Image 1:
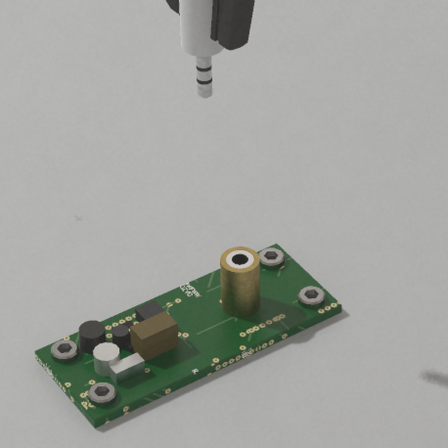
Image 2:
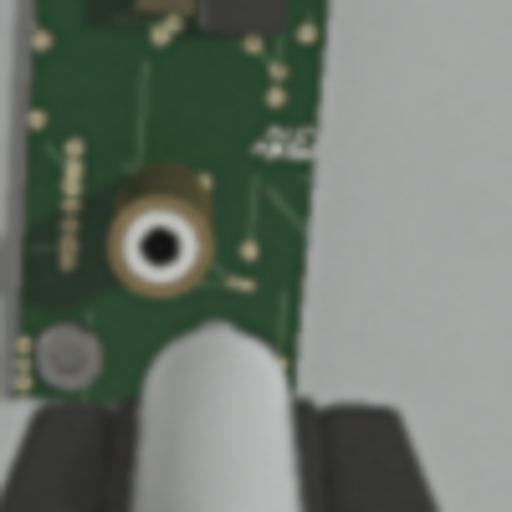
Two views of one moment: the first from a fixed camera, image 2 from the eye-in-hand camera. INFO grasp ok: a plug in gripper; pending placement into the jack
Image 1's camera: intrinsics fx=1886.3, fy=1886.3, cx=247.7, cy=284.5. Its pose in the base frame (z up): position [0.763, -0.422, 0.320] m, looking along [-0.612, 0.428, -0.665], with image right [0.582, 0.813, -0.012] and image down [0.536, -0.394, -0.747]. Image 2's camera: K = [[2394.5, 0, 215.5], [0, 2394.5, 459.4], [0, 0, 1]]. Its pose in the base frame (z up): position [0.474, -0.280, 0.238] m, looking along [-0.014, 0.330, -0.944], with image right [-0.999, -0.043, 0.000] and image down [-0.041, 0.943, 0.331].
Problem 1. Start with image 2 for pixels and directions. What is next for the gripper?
Shift the plug 5.2 mm left and 5.1 mm down in the image. Then guide it straight in.
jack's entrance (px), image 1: (240, 259)
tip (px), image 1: (205, 95)
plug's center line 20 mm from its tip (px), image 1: (202, 21)
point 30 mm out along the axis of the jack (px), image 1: (238, 162)
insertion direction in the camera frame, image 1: [0.01, 0.75, 0.67]
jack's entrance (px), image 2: (160, 247)
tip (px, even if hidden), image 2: (216, 341)
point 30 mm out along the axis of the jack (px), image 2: (152, 336)
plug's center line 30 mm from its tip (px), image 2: (216, 478)
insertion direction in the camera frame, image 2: [0.00, -0.33, 0.94]
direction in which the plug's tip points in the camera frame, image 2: [0.00, -0.33, 0.94]
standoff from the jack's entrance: 48.7 mm
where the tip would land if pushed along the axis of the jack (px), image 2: (216, 193)
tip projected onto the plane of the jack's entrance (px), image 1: (210, 257)
